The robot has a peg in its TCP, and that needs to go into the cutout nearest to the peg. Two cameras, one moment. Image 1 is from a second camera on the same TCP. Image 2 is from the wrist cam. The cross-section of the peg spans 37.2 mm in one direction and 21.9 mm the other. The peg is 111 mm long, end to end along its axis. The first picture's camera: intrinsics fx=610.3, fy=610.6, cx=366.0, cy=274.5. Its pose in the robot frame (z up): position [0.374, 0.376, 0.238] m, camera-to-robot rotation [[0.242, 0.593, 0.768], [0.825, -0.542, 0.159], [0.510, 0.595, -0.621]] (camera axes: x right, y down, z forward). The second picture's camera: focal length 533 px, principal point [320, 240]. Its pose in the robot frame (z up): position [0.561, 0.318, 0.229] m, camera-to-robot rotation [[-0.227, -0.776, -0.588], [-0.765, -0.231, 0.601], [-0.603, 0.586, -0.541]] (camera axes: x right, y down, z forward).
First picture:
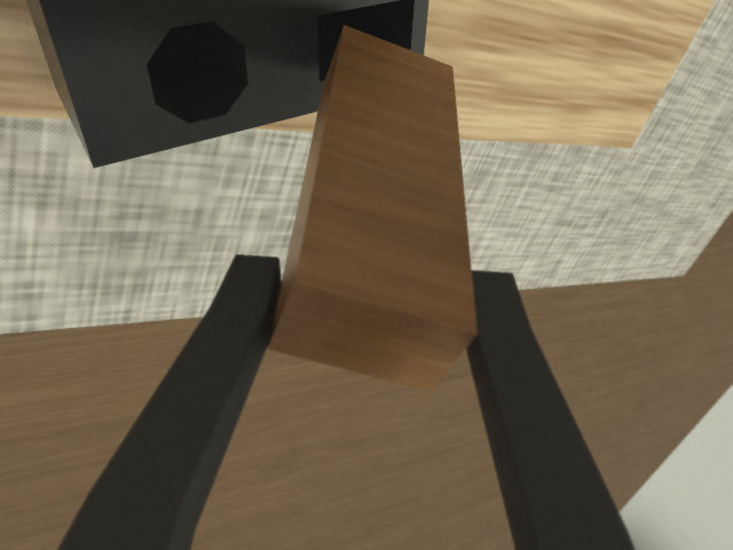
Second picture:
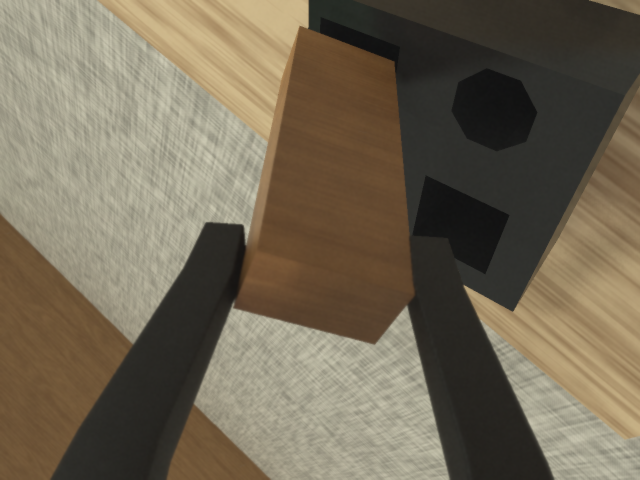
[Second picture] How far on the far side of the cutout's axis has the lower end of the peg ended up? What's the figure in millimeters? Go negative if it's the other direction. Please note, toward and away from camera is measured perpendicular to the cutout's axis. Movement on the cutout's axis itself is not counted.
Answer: -5.8
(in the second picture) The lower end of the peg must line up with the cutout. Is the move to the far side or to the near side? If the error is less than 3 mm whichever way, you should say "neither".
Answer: Far side
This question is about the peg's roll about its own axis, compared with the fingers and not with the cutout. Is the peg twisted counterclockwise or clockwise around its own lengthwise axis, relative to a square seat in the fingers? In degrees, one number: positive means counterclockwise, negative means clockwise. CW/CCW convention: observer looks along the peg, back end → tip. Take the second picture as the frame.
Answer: -17.7
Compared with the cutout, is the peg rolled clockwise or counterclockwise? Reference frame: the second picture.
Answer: Clockwise
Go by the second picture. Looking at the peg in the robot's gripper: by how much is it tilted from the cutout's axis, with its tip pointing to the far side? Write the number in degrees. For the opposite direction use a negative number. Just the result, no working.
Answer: 26.7
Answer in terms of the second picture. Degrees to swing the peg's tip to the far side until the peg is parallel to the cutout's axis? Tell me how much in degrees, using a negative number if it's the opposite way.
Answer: -26.7
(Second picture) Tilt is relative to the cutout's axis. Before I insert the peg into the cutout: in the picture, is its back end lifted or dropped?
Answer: Dropped
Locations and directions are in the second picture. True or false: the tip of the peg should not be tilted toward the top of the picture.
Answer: True
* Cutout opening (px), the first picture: [367, 39]
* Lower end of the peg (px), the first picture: [386, 76]
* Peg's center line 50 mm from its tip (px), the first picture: [380, 165]
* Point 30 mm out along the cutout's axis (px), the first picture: [415, 73]
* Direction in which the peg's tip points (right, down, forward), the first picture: [0.06, -0.71, 0.70]
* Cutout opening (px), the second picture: [356, 57]
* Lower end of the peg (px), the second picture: [336, 69]
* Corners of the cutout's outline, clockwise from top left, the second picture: [320, 16], [400, 46], [392, 98], [319, 67]
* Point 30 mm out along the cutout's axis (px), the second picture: [311, 89]
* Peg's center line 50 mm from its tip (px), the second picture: [331, 148]
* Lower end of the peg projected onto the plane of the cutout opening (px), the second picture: [365, 50]
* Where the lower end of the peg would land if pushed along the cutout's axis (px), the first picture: [357, 54]
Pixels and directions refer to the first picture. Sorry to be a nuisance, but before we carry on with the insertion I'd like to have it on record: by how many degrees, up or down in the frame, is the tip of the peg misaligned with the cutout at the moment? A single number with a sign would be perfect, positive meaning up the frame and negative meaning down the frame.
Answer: +22.6°
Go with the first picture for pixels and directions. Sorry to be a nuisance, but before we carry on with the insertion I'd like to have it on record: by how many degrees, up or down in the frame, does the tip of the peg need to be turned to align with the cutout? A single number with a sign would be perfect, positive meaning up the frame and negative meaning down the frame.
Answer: -22.6°
